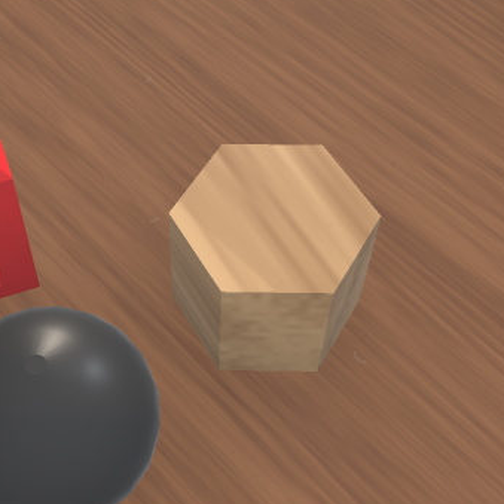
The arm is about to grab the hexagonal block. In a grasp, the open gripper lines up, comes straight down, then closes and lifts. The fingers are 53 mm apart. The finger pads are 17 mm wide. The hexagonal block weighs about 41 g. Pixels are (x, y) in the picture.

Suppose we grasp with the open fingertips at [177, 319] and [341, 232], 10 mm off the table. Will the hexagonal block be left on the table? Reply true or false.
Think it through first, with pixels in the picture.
Way in: clear.
The fingers overlap it by 29 mm from their tips.
Width at the pads: 45 mm
Once gripped, the pads press on it head-on.
Weight: about 41 g
Center of mass: [270, 258], 2 mm horizontally from the middle of where it's gripped
The pads can hold that.
Answer: false
